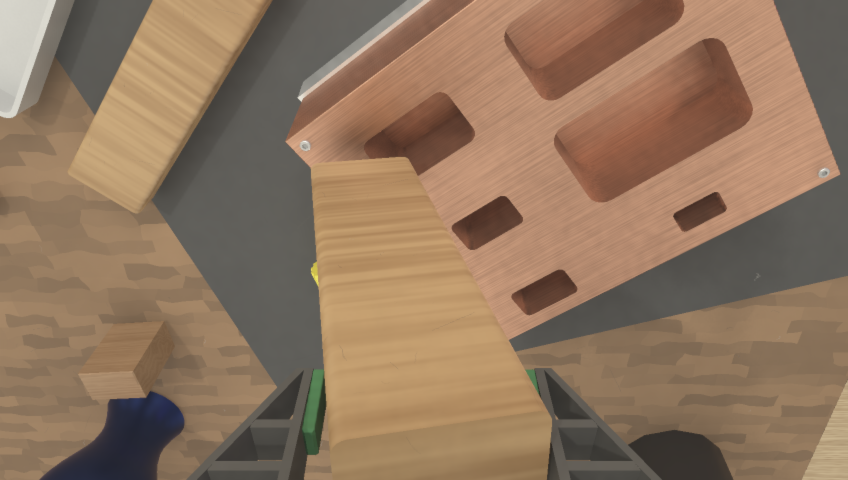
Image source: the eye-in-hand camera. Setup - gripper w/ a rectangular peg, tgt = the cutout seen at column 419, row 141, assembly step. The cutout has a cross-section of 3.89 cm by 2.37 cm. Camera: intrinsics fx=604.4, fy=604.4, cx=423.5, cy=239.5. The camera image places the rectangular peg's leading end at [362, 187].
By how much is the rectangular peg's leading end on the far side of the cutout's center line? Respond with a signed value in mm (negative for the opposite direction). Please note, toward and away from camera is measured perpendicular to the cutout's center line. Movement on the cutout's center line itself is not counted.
14.3
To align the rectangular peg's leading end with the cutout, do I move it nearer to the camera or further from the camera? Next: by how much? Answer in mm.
Nearer, 14.3 mm
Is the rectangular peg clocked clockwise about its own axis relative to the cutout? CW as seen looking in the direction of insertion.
Yes
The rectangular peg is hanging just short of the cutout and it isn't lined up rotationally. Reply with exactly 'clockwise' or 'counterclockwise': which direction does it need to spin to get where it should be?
counterclockwise
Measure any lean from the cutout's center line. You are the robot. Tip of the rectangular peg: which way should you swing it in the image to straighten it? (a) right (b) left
a
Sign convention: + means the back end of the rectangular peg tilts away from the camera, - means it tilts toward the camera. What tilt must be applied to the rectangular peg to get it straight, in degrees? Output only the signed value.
+12
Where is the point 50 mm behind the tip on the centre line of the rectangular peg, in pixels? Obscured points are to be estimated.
[378, 244]
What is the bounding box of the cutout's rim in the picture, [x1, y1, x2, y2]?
[359, 87, 479, 189]
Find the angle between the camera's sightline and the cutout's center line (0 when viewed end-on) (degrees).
27°
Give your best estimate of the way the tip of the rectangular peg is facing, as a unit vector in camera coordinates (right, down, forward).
[-0.19, -0.42, 0.89]
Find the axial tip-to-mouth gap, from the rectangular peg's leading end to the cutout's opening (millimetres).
13.6 mm
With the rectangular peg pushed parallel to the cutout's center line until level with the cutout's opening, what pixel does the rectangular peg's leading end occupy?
[365, 169]
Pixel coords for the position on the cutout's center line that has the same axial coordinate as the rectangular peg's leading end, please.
[418, 158]
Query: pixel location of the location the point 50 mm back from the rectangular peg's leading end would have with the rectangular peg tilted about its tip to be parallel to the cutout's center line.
[348, 271]
